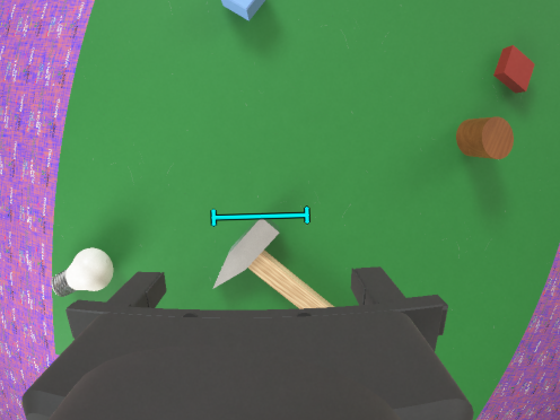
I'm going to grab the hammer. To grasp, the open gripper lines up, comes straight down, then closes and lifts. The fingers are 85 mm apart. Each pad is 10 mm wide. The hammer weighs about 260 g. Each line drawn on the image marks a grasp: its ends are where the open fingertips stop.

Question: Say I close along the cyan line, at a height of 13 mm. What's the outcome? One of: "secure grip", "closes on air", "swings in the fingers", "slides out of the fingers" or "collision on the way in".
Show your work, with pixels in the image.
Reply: Open fingertips: (213, 217) and (307, 215)
Way in: clear.
The fingers overlap it by 8 mm from their tips.
They meet a corner or a slope.
That's too steep for friction to hold.
Answer: slides out of the fingers
